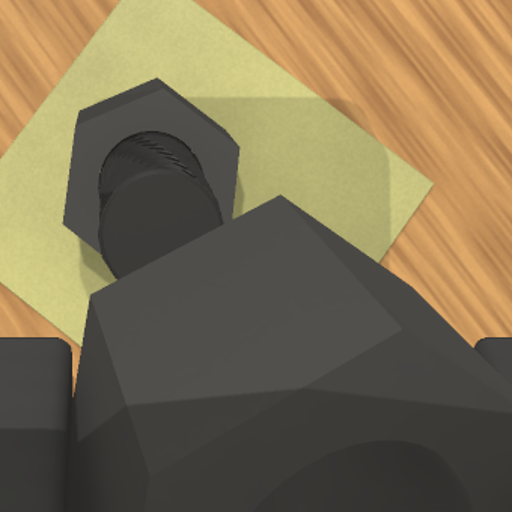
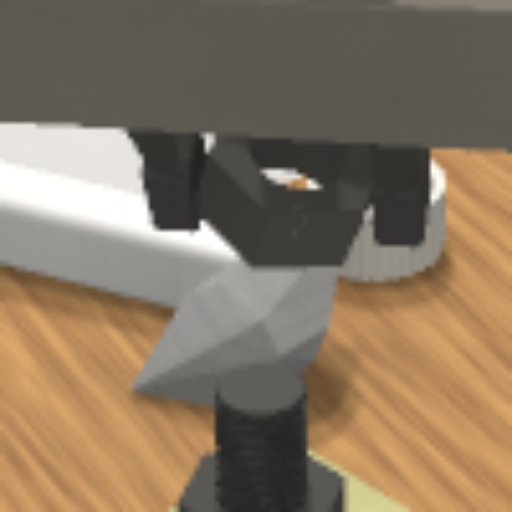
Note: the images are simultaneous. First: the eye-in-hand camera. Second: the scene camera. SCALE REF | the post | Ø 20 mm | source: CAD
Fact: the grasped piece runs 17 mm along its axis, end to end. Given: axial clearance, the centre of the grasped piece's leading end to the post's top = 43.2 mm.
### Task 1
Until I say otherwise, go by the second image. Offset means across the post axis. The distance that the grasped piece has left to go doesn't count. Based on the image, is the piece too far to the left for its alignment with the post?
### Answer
No
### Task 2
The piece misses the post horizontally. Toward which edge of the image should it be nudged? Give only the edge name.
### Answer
left
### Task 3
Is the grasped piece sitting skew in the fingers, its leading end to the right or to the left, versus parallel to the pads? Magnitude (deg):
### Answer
14 degrees left
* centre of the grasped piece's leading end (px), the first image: [242, 379]
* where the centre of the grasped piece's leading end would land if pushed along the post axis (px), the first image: [189, 222]
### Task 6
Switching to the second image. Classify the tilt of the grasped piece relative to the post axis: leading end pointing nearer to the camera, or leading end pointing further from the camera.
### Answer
further
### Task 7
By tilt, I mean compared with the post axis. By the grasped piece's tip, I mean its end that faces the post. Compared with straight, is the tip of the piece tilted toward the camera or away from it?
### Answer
The tip is tilted 17° away from the camera.
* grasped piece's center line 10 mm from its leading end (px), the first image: [296, 479]
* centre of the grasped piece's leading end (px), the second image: [282, 207]
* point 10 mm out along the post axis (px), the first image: [167, 259]
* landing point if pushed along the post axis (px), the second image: [282, 384]
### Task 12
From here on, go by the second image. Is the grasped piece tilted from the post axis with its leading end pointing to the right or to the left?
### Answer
left
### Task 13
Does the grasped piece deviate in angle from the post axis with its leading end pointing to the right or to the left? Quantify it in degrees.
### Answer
12 degrees left
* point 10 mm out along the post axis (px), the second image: [260, 348]
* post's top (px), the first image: [162, 234]
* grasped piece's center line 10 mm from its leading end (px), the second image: [292, 173]
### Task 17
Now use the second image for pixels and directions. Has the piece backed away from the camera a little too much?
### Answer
Yes
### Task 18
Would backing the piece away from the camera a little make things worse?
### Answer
Yes
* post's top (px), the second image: [261, 388]
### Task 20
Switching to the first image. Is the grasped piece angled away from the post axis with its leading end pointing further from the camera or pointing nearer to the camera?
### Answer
nearer
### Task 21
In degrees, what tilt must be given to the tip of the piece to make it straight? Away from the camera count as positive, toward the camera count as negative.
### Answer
+18°
